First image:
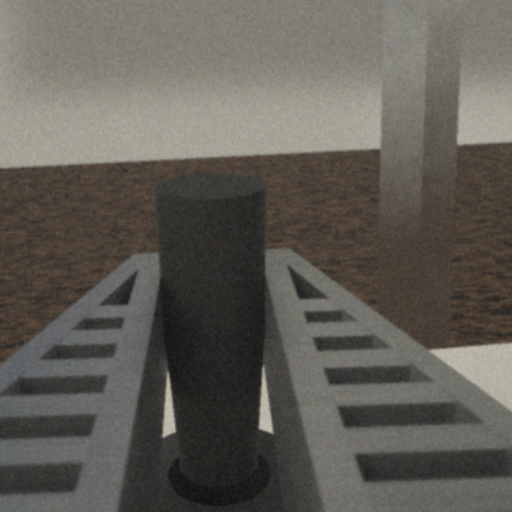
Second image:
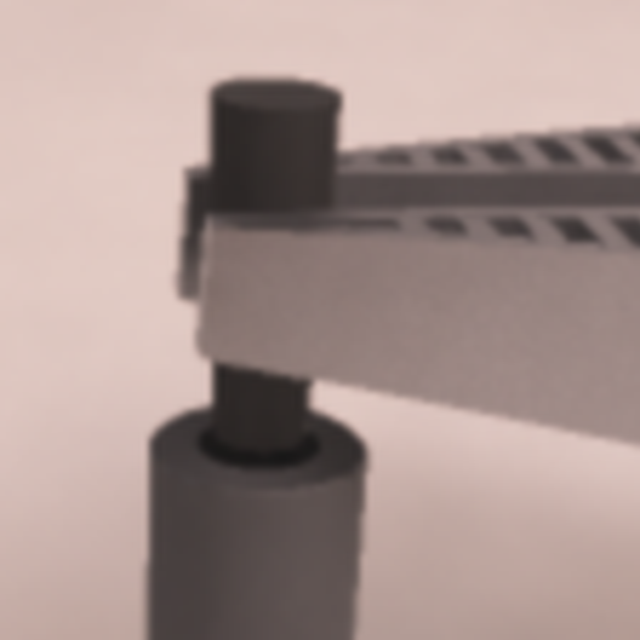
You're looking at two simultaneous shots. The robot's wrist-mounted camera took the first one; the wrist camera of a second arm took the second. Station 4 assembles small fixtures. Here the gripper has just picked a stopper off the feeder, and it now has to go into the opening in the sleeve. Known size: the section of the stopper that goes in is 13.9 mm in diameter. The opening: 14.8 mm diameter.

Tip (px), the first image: (218, 462)
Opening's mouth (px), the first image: (219, 472)
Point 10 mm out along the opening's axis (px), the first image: (217, 409)
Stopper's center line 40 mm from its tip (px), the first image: (210, 192)
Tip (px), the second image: (259, 431)
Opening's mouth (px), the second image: (258, 443)
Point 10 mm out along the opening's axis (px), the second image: (262, 365)
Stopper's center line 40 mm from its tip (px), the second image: (275, 101)
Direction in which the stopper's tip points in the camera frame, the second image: [-0.06, 0.86, 0.51]
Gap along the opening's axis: 1.6 mm
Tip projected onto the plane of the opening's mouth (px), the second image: (259, 443)
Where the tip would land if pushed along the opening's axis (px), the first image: (218, 472)
